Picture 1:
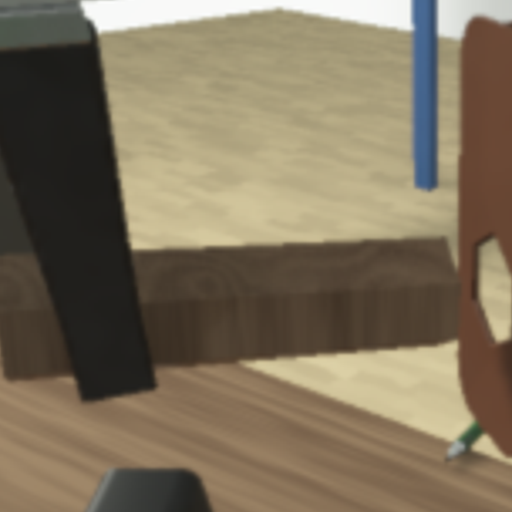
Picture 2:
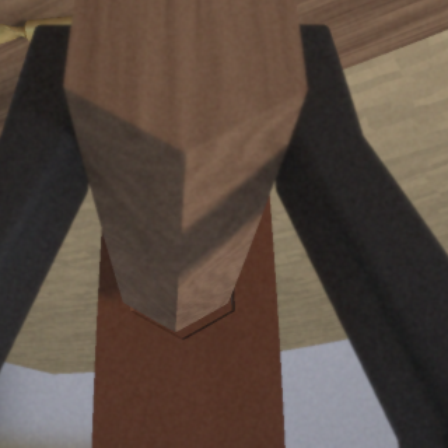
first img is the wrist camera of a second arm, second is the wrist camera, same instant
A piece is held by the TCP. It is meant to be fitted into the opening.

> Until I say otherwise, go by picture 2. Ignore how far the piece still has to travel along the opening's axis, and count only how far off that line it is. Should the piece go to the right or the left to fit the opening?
It should go to the right.
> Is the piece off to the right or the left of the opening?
It's off to the left.
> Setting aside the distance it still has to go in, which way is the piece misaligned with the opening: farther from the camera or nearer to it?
Nearer
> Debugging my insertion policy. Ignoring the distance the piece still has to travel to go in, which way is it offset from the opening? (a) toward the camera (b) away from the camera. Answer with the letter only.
a
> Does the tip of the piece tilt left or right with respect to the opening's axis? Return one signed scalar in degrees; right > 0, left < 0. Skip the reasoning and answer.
-1
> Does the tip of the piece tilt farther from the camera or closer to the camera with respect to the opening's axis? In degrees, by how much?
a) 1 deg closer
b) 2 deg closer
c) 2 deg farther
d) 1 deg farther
c
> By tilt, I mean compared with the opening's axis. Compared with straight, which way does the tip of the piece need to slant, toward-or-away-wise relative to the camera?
Toward the camera
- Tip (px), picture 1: (443, 292)
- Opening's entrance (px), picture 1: (491, 291)
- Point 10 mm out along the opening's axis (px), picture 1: (459, 294)
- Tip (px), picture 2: (175, 274)
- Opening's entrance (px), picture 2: (182, 283)
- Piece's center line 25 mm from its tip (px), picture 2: (176, 248)
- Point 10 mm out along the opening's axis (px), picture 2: (182, 273)
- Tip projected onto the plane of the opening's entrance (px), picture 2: (176, 290)
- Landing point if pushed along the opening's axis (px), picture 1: (493, 286)
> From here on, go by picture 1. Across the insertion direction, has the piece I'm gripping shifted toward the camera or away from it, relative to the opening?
It has shifted toward the camera.
